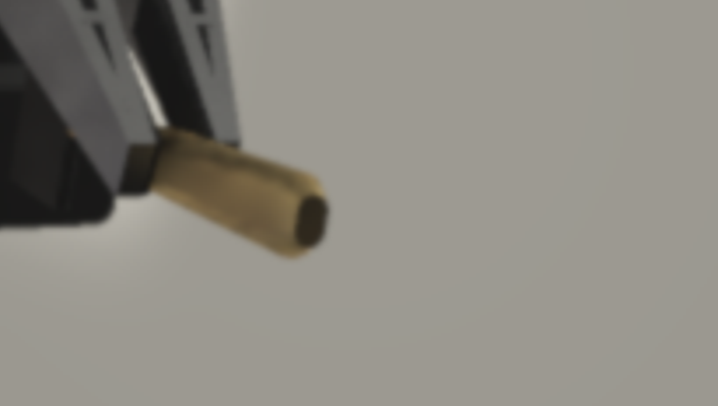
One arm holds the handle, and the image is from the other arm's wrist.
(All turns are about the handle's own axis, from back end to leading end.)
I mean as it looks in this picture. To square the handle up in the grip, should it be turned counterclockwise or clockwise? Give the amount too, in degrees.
counterclockwise, 8°
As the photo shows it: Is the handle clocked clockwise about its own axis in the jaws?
yes
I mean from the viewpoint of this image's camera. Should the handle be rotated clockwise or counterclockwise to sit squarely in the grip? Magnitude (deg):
counterclockwise, 8°
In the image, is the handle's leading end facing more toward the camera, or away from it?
toward
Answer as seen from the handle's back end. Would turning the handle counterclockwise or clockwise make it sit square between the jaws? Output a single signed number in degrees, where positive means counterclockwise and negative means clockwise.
-8
